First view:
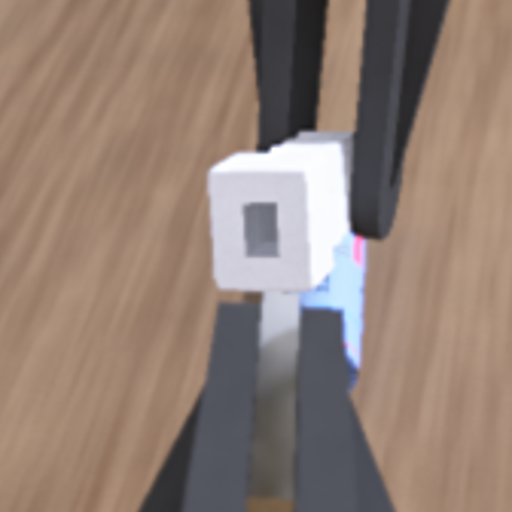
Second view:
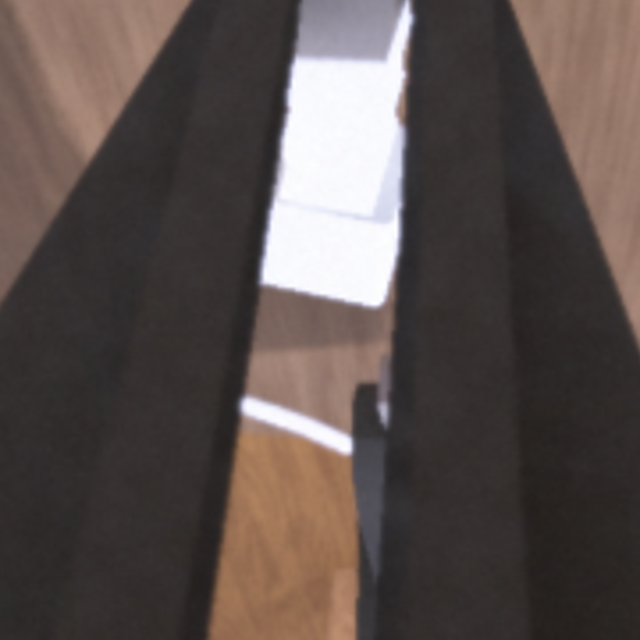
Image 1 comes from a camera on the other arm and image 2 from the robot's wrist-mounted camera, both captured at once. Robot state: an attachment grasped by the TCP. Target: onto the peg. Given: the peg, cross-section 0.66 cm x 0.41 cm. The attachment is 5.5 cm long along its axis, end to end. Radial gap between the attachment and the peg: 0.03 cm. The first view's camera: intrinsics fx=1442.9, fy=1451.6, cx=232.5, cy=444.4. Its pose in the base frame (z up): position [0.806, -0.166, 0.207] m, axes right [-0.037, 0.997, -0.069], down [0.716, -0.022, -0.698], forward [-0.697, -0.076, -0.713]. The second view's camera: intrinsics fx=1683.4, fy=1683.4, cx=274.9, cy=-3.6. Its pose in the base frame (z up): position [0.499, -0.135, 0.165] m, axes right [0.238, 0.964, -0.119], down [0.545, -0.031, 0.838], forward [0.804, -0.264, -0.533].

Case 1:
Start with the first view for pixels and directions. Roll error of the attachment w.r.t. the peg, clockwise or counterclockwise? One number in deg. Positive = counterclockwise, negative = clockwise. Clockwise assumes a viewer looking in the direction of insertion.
-8.0

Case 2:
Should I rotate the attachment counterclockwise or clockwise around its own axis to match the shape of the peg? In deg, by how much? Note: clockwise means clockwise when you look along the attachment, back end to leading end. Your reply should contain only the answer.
counterclockwise, 8.0°

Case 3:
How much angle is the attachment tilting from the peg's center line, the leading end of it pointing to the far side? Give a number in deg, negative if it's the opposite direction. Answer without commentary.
-10.4

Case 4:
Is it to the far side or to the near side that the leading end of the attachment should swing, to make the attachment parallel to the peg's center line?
far side

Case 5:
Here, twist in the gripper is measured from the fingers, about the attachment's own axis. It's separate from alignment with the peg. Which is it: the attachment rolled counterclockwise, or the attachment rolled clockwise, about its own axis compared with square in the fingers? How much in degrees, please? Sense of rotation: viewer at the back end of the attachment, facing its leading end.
clockwise, 7.8°

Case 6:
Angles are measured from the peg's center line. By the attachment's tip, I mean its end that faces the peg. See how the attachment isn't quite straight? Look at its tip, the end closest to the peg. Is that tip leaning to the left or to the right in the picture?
Left

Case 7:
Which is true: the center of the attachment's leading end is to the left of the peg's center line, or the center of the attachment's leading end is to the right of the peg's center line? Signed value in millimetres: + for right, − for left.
-3

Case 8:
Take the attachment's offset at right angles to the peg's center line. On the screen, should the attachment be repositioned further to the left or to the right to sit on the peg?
It should be repositioned further to the right.
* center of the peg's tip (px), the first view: (280, 317)
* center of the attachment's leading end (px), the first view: (261, 230)
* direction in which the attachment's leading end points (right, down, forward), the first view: [-0.29, 0.34, -0.89]
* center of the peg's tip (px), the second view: (396, 378)
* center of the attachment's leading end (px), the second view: (330, 243)
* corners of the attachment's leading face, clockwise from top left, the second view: (284, 183), (408, 208), (381, 309), (248, 281)
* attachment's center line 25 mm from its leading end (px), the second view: (351, 45)
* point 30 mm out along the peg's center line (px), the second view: (350, 206)
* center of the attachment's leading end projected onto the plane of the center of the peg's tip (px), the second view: (369, 379)
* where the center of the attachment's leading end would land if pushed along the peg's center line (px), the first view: (253, 316)
